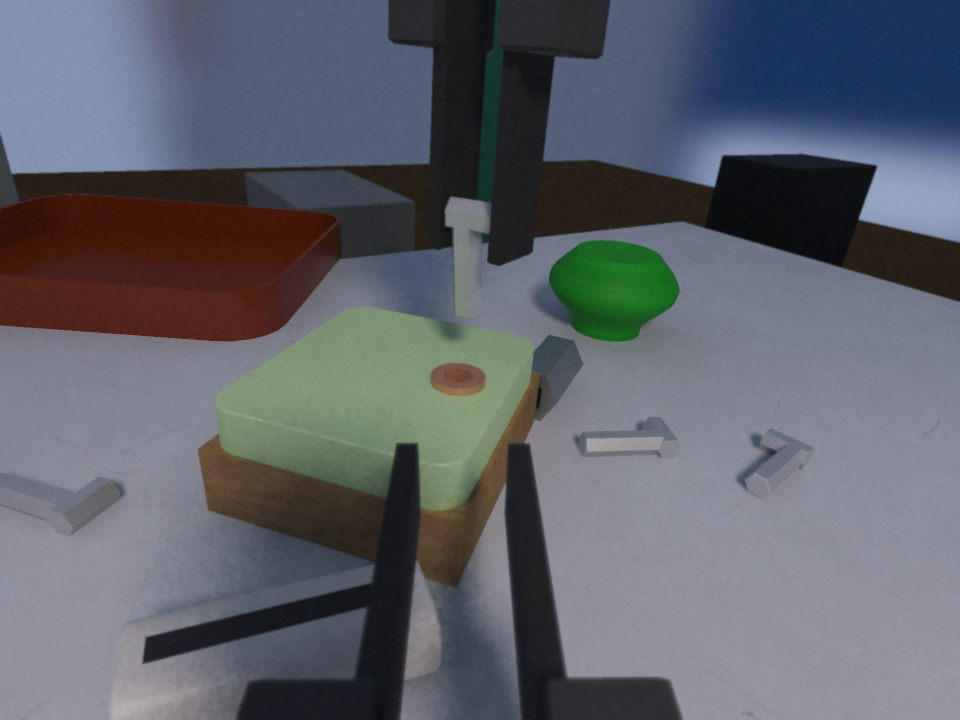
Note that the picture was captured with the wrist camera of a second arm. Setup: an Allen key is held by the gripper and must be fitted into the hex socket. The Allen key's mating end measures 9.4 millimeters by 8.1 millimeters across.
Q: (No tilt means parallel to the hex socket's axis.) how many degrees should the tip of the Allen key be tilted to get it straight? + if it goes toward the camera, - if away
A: +11°
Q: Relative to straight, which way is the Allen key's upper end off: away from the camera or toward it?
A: Its upper end is off toward the camera.
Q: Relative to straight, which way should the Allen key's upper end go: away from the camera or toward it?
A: Its upper end should go away from the camera.
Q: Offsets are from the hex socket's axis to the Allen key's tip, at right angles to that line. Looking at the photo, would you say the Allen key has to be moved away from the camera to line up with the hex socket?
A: No
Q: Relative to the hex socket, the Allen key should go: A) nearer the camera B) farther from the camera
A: A
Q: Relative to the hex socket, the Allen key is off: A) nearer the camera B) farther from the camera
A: B
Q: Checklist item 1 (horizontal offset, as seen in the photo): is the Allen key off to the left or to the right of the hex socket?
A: Right
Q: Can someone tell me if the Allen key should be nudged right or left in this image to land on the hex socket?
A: It should be nudged left.
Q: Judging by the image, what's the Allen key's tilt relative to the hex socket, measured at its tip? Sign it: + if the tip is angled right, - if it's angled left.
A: 4°
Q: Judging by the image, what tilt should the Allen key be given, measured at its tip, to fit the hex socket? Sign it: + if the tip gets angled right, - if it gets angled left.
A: -4°
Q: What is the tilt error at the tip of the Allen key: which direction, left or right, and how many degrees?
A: Right, 4°
